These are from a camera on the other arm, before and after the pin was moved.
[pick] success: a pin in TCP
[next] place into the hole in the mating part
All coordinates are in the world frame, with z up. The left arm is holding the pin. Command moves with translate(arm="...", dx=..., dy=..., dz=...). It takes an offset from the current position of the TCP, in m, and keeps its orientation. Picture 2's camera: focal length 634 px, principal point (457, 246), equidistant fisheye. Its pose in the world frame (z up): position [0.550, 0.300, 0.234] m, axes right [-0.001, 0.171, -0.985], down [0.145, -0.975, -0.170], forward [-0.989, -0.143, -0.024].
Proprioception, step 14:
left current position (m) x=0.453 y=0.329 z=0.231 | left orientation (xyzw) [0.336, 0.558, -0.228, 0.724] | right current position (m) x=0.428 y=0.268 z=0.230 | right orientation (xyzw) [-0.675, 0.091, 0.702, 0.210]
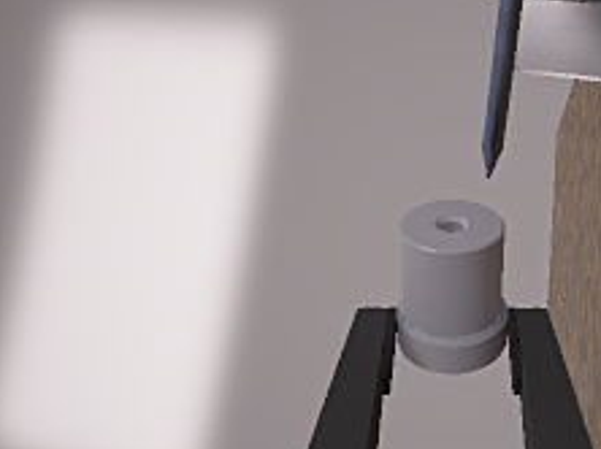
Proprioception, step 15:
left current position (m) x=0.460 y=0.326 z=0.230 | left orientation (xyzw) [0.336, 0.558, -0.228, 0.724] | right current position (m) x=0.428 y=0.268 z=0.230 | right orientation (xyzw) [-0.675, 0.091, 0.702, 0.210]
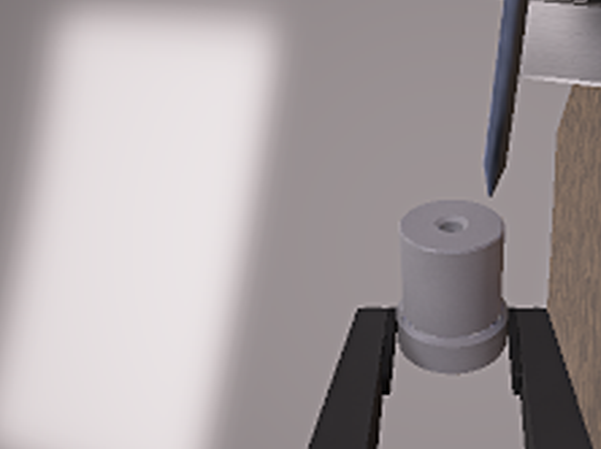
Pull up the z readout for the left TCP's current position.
0.230 m
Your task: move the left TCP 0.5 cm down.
translate(arm="left", dx=0.000, dy=0.000, dz=-0.005)
